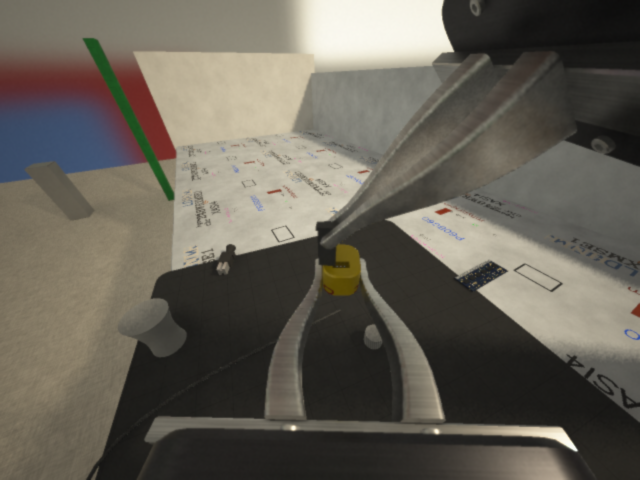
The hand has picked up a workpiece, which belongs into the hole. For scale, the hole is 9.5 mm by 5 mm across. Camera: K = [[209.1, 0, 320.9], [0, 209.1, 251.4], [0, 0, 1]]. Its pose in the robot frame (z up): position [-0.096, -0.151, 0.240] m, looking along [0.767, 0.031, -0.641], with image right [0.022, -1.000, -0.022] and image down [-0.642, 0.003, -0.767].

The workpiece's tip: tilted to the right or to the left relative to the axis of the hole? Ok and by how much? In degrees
0°
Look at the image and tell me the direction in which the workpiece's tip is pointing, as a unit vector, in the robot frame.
[0.05, 0.01, -1.00]
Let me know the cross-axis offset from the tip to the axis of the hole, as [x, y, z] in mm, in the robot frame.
[-0.6, -7.4, -0.1]
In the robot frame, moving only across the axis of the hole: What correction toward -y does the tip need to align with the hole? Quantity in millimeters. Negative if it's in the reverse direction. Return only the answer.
7
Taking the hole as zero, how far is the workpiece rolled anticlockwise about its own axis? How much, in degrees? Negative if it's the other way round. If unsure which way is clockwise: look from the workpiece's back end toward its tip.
-5
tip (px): x=327, y=263
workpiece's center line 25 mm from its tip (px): x=327, y=225
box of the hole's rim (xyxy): [332, 261, 350, 268]
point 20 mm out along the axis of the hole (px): x=342, y=235
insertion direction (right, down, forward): [0.02, 0.74, 0.68]
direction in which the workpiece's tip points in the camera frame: [0.02, 0.74, 0.68]
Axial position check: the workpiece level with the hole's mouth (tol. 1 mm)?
yes
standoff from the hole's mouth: 1 mm
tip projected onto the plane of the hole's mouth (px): x=327, y=263
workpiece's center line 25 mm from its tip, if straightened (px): x=327, y=225
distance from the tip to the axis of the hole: 7 mm
